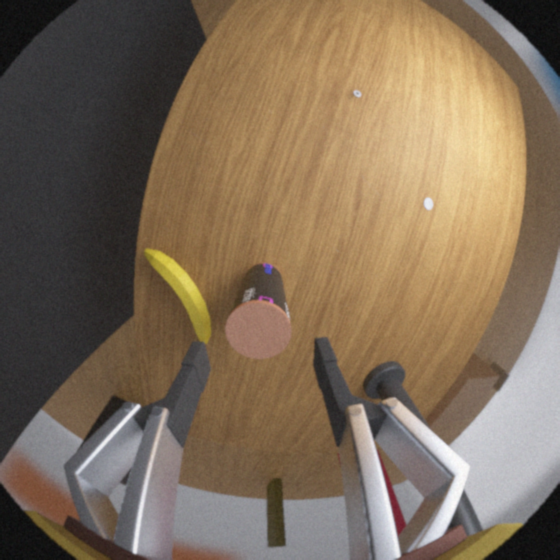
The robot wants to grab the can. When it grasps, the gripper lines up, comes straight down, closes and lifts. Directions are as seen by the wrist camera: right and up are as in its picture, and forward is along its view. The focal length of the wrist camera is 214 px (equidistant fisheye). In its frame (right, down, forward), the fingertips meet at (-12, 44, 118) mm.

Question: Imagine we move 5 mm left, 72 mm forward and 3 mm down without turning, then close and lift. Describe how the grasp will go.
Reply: It's held firmly, and lifts cleanly.
